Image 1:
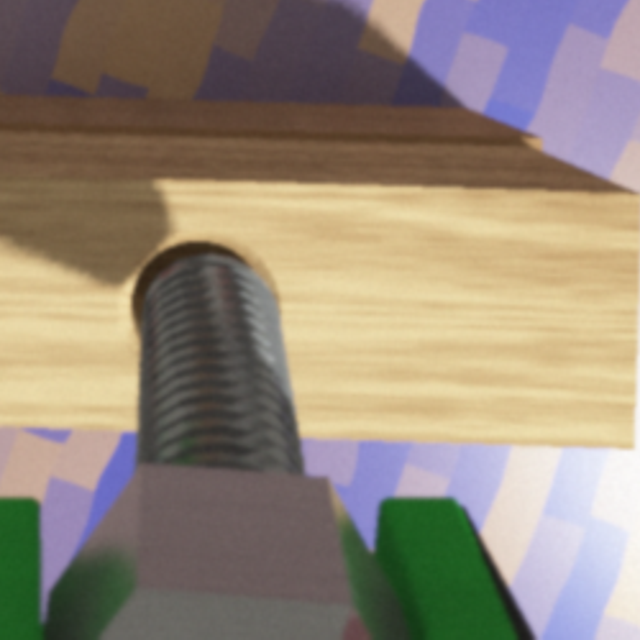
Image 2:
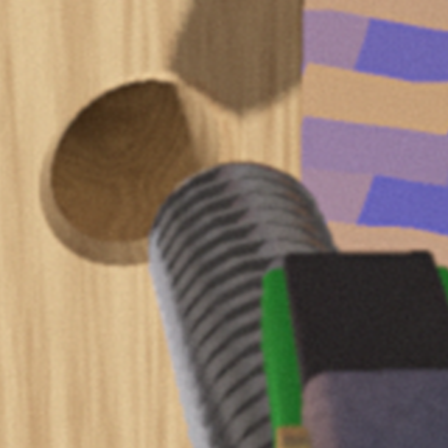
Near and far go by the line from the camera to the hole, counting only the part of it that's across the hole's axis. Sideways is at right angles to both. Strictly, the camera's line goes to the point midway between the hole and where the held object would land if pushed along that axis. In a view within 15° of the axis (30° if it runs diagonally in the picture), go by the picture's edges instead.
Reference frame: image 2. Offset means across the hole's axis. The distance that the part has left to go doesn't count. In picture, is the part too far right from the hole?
Yes
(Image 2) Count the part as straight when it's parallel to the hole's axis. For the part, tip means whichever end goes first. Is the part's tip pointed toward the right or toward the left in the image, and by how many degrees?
Toward the right, 9.3°
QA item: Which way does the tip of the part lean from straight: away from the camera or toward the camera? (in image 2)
The tip leans 10.1° away from the camera.
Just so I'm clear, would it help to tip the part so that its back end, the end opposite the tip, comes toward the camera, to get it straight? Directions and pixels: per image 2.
No
